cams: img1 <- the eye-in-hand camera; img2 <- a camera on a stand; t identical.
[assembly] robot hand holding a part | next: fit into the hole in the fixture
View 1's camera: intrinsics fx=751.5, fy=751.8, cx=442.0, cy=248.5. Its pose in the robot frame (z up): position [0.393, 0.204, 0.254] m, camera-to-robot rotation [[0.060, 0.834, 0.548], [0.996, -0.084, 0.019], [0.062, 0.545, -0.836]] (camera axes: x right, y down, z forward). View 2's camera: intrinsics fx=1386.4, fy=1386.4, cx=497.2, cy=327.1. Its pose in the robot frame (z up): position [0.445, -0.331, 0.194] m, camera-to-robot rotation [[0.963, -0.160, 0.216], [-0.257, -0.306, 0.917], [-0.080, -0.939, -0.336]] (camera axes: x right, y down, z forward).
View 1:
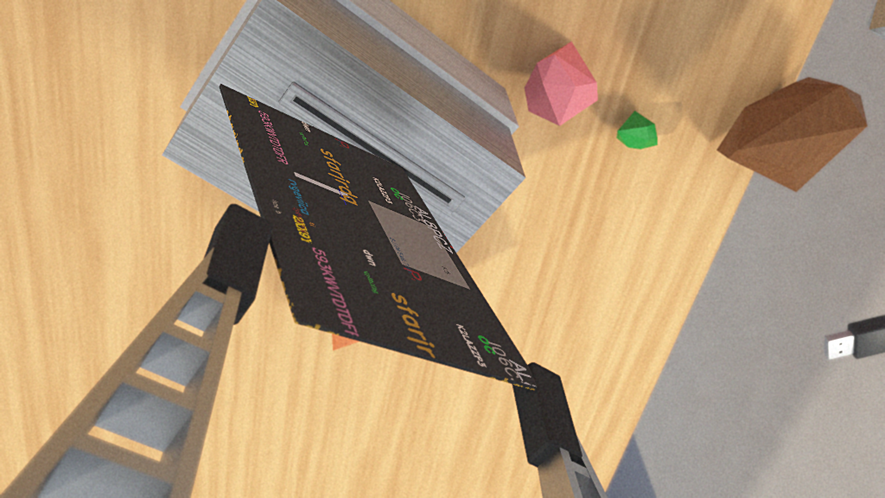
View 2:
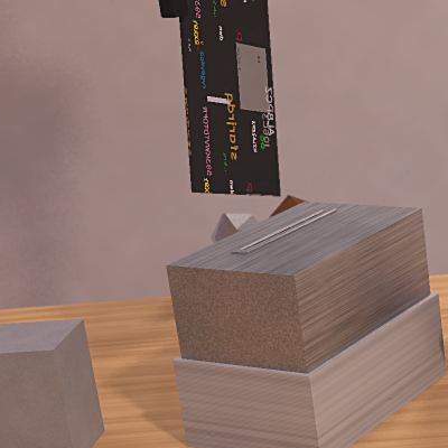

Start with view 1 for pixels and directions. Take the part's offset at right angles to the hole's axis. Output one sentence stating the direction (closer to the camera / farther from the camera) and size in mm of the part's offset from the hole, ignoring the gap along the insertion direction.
The part is 14 mm closer to the camera.
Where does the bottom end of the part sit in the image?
(318, 130)
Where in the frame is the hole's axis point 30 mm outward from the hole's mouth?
(374, 205)
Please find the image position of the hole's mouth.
(376, 153)
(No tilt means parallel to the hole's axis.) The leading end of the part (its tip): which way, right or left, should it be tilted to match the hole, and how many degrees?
Right, 18°
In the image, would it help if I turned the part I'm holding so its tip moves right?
Yes
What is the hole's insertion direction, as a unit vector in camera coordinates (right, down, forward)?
[-0.06, -0.54, 0.84]
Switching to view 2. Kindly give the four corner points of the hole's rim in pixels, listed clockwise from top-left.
(242, 248), (322, 210), (326, 210), (246, 248)
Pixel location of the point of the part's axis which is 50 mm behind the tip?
(228, 58)
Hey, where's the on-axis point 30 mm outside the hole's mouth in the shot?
(275, 152)
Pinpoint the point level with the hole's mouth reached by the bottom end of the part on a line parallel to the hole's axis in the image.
(245, 243)
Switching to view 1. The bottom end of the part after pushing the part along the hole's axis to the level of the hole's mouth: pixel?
(323, 102)
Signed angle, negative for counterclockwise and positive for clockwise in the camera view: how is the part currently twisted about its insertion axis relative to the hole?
-3°
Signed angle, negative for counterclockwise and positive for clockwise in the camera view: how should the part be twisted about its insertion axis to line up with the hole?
3°
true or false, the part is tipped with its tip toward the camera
true
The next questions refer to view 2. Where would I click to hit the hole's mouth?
(285, 228)
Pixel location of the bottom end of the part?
(238, 194)
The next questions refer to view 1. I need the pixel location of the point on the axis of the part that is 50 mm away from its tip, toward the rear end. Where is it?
(373, 241)
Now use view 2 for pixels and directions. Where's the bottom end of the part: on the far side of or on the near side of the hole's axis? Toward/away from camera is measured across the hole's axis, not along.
near side
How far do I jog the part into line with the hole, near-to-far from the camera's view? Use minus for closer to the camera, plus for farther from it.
+14 mm
